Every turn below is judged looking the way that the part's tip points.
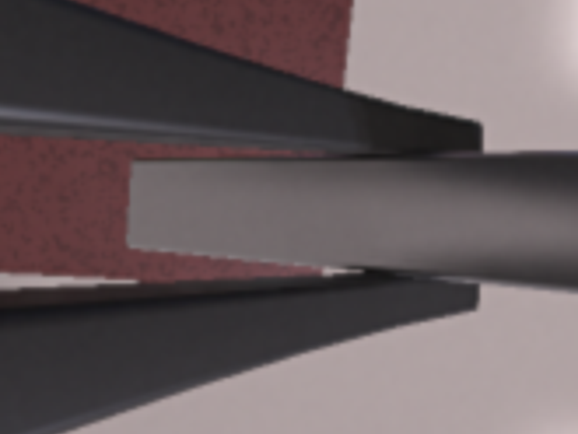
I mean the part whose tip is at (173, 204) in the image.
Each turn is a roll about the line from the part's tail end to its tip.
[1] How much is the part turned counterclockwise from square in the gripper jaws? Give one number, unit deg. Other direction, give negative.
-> -2.1

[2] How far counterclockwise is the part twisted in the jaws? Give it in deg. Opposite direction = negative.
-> -2.1
